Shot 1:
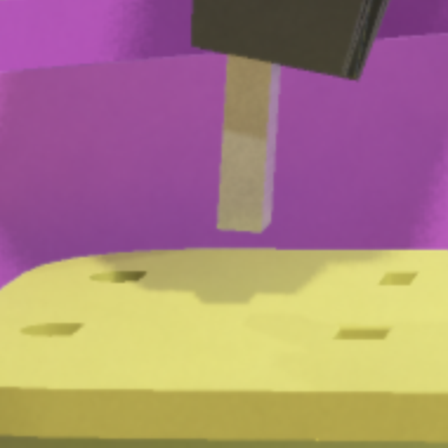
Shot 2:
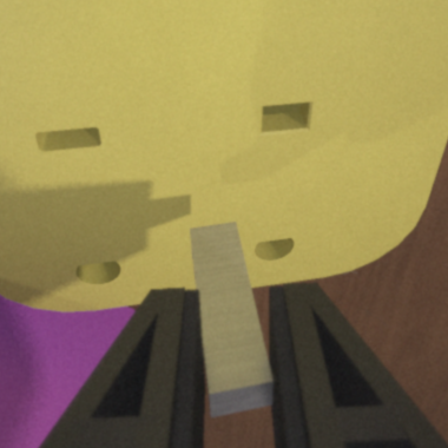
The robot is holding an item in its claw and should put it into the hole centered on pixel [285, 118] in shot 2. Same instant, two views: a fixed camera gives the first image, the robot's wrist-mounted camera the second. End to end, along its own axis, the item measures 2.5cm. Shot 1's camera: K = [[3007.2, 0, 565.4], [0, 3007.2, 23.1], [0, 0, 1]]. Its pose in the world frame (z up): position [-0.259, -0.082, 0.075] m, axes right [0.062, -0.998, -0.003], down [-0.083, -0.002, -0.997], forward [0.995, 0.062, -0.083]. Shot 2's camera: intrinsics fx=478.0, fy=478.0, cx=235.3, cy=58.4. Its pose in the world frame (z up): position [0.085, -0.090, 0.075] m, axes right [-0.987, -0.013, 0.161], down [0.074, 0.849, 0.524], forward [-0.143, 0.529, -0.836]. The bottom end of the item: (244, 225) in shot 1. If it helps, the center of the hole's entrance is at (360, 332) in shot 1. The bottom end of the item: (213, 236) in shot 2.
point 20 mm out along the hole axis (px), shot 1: (358, 151)
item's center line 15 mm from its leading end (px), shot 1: (252, 95)
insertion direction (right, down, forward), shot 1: [0.00, 1.00, 0.08]
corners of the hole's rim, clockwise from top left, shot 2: (263, 107), (310, 103), (307, 129), (261, 134)
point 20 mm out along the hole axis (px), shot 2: (323, 213)
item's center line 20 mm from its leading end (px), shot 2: (234, 359)
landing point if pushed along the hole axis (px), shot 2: (207, 191)
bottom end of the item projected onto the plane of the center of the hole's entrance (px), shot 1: (245, 309)
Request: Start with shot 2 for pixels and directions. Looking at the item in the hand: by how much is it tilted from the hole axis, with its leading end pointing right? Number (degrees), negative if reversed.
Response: -2
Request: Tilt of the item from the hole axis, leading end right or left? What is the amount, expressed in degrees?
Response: left, 2 degrees
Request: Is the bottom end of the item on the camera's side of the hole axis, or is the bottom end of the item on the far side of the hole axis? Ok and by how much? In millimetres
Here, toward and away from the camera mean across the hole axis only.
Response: far side, 12 mm
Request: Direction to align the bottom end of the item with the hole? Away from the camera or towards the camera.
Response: towards
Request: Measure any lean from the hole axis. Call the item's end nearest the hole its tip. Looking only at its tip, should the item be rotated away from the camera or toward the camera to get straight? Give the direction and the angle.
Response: Toward the camera, 4°
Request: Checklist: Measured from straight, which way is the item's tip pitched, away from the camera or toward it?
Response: The tip is pitched 4° away from the camera.
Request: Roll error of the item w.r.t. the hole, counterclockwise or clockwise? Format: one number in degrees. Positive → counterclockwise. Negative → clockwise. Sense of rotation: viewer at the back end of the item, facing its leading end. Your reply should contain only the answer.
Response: 1
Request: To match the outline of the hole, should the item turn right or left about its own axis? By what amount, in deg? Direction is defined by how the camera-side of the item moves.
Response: right, 1 degree
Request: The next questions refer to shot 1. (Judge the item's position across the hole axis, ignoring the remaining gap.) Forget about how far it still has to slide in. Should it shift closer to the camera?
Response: Yes
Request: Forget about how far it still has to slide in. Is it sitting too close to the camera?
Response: No
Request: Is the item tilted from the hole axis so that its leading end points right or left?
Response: left
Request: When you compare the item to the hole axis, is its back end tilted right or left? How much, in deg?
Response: right, 4 degrees
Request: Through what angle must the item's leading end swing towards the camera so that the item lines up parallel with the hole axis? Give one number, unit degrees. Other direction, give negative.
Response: 1
